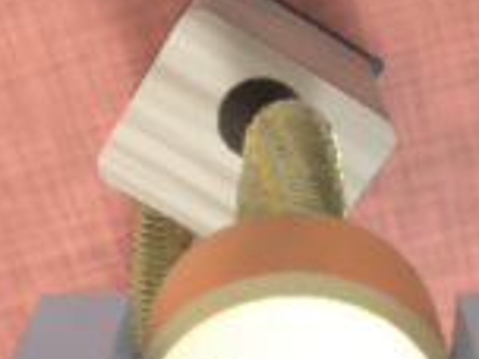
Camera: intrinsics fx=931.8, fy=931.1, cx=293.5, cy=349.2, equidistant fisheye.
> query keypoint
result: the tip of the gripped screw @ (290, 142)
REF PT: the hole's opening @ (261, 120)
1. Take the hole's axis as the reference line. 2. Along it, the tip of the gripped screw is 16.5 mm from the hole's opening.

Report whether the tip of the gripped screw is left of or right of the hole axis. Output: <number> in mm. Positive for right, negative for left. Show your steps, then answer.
Leading end at (290, 142), hole at (261, 120)
Gap along the axis ≈ 16.5 mm
Pushed straight in, it lands at (290, 121)
Its miss has a component of 28.8 px right
Scale that way ≈ 4.24 px/mm
Offset = 28.8 / 4.24 = 6.8 mm
So: +6.8

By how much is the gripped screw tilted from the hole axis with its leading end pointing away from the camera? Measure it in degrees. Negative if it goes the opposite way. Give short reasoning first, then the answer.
If it were straight, the gripped screw would be seen about 17° from end-on
It's seen about 17° from end-on
Its rear end leans 17 - 17 = 0°
So: 0

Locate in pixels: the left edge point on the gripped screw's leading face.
(249, 140)

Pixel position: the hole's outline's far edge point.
(259, 162)

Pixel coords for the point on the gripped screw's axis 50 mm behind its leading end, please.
(291, 226)

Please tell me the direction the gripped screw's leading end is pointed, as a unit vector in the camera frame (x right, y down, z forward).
[-0.01, -0.49, 0.87]

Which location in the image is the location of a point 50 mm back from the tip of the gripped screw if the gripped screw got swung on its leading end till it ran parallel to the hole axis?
(289, 230)
